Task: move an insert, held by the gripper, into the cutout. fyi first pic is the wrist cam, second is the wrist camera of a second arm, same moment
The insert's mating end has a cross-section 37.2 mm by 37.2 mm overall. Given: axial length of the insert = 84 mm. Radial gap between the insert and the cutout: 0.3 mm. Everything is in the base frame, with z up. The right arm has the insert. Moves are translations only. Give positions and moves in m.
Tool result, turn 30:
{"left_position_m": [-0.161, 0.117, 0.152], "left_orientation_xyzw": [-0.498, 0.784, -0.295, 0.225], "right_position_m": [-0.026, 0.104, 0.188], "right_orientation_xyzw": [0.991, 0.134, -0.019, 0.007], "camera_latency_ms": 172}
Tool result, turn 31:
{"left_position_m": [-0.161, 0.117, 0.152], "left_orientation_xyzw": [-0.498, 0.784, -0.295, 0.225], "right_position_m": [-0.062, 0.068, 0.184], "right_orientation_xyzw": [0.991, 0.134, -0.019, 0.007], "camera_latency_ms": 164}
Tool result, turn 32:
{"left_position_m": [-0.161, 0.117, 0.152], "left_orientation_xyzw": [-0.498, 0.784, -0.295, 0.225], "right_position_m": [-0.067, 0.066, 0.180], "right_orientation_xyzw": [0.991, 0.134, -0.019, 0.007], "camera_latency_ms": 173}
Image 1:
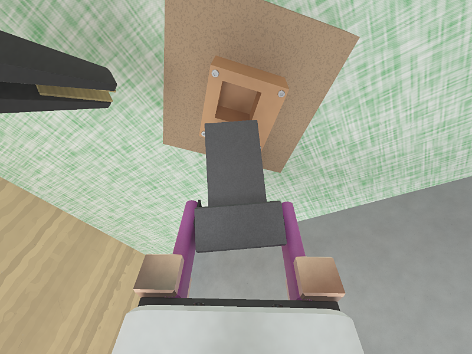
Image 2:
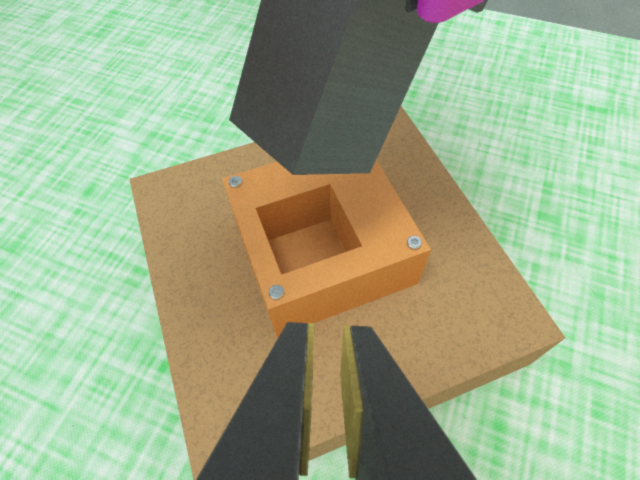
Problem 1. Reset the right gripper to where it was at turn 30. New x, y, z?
[-0.026, 0.104, 0.188]
